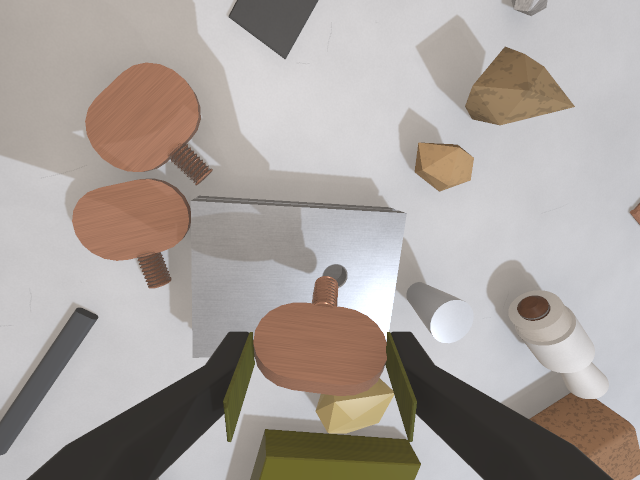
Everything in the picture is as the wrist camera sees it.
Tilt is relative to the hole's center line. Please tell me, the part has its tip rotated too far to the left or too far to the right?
Too far to the right.

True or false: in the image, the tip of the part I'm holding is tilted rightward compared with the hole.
True

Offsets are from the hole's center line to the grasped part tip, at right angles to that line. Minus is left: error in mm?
-6.0 mm

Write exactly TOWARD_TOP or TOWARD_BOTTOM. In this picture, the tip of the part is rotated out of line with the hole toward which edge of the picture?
TOWARD_TOP

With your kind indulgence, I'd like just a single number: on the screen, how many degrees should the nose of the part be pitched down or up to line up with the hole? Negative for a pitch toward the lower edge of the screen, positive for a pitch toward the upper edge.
-19°
